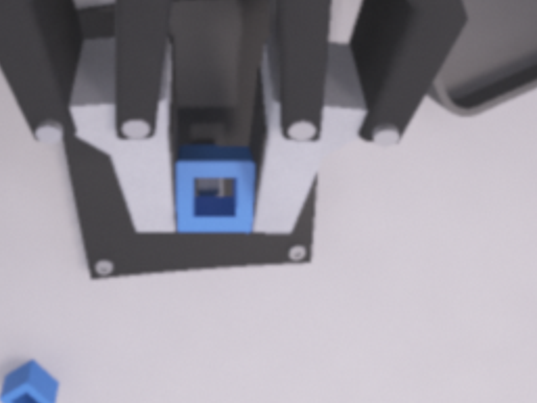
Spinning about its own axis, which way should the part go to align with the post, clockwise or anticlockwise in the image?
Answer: It should go anticlockwise.

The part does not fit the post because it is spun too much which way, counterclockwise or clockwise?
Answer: clockwise

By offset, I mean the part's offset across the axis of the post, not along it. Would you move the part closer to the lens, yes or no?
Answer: No

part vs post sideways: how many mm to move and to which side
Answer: 2 mm, left

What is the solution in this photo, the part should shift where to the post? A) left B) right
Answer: A

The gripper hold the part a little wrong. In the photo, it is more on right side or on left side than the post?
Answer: Right side

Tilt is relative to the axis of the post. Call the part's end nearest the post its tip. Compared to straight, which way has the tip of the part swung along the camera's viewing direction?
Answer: Away from the camera
